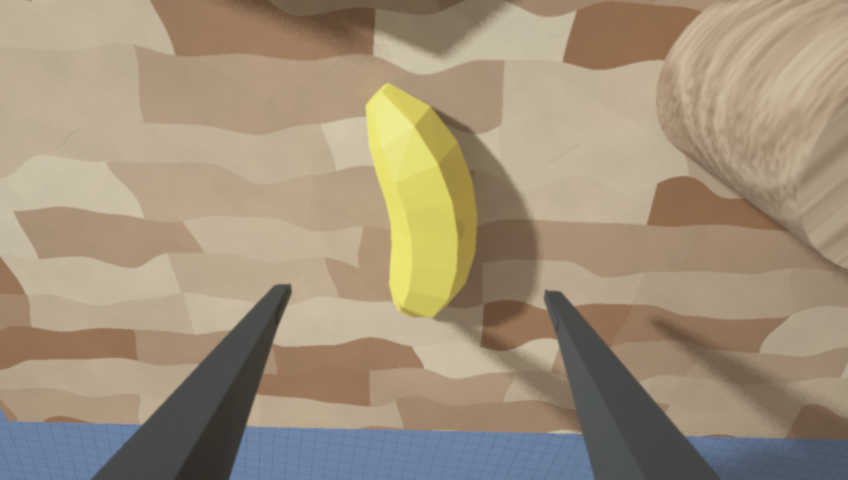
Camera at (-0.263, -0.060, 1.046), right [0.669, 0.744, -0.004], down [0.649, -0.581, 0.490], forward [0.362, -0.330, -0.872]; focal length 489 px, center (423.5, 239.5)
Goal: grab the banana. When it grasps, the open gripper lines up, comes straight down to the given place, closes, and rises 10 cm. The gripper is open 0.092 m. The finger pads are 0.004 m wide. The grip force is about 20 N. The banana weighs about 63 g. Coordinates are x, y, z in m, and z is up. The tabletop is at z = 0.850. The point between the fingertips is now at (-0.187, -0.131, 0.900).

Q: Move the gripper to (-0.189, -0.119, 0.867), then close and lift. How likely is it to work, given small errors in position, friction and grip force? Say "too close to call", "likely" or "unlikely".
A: too close to call

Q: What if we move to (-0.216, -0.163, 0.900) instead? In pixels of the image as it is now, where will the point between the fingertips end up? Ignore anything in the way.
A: (302, 290)

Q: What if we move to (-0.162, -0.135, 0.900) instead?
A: (455, 337)

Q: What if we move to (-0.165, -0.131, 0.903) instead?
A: (458, 330)

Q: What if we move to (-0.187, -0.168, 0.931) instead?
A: (334, 407)

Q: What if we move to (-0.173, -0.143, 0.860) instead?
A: (421, 273)

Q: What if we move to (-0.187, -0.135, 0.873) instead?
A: (412, 258)

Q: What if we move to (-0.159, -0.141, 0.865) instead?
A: (445, 297)

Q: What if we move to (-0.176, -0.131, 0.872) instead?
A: (437, 268)
